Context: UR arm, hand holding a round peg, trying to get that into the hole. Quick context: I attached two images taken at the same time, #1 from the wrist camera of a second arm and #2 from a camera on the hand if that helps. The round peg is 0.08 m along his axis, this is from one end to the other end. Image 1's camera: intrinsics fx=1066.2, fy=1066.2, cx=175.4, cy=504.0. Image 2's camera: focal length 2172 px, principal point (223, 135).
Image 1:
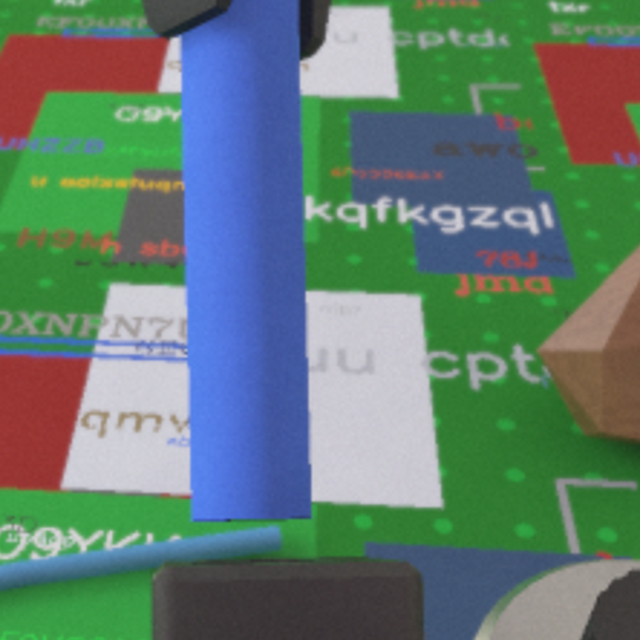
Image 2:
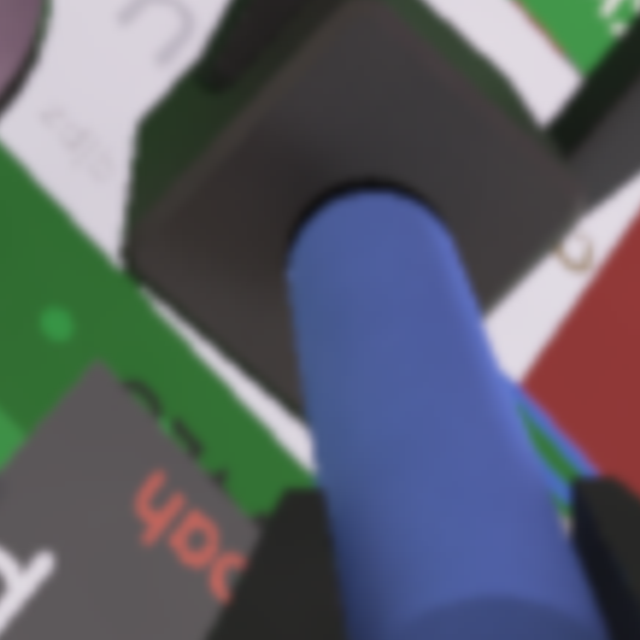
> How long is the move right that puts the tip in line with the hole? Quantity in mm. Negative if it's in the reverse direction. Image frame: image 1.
0

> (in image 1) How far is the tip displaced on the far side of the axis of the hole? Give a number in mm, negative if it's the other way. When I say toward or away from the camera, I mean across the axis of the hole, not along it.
0

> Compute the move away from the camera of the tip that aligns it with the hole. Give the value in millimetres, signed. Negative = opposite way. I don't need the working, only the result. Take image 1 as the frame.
0

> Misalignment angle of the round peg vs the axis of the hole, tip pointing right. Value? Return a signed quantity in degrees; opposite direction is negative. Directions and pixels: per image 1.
0

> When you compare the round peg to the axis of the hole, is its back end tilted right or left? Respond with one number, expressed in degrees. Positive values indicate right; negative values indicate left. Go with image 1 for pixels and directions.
0
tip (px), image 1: (251, 519)
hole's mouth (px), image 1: (252, 561)
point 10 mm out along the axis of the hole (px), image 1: (250, 481)
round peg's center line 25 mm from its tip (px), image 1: (246, 320)
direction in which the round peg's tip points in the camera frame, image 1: [0.02, 1.00, -0.03]
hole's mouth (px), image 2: (368, 258)
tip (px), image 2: (373, 274)
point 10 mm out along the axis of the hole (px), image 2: (377, 291)
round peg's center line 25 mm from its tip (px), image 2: (398, 370)
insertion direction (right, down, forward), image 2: [-0.01, -0.23, 0.97]
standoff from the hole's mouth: 5 mm
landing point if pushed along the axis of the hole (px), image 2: (368, 258)
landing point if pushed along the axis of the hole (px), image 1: (252, 561)

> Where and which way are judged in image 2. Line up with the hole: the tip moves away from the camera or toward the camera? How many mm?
0 mm
